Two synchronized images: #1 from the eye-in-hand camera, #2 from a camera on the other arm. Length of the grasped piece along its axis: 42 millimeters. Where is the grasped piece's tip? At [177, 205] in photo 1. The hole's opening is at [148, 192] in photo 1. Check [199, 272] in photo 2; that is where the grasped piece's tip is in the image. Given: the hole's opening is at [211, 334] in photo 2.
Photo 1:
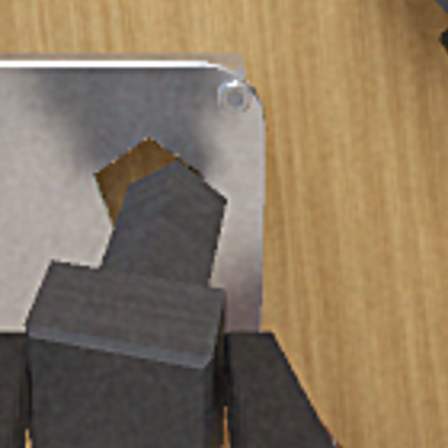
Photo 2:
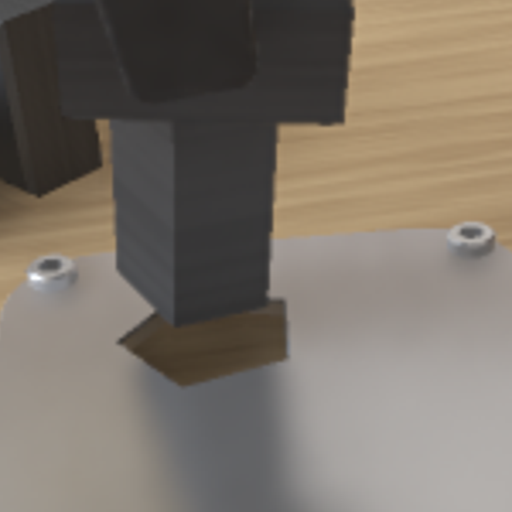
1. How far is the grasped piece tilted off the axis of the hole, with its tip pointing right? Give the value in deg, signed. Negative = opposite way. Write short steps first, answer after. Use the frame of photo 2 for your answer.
Tip at [199, 272]
20 mm back along its center line: [201, 120]
If it were straight, that would be at [177, 95]
The difference has a component of 20.5 px right
At about 10.33 px/mm, that's 20.5 / 10.33 = 2.0 mm
Its tail end leans asin(2.0 / 20) = 6° that way, so its tip points left
So: -6

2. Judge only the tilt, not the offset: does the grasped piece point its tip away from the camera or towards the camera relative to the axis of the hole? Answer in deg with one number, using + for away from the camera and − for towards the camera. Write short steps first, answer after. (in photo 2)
If it were straight, the grasped piece would be seen about 60° from end-on
It's seen about 47° from end-on
Its tail end leans 60 - 47 = 13° towards the camera, so its tip points away from the camera
So: 13

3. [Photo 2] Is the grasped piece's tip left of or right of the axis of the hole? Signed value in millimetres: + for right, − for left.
-0.4

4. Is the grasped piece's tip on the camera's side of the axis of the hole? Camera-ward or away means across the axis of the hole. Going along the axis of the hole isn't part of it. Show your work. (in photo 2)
Photo 2: tip at [199, 272], hole at [211, 334]
Photo 1: tip at [177, 205], hole at [148, 192]
Let g be the gap along the axis, d the offset away from photo 2's camera, and s the offset to the right in photo 2
s ≈ -0.4 mm
In photo 2 it looks 6.6 mm out along the axis: 0.85 g + 0.53 d = 6.6
In photo 1 it looks 4.7 mm across the axis (right is positive): 1.0 d + 0.02 s = 4.7
Solving: g = 4.8 mm, d = 4.7 mm
So: No
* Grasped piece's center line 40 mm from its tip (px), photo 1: [119, 414]
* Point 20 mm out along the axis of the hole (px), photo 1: [151, 269]
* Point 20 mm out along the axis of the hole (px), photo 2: [189, 161]
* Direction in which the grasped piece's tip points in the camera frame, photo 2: [-0.10, 0.61, 0.78]
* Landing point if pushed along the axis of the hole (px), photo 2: [204, 311]
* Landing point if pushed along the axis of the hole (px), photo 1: [176, 189]
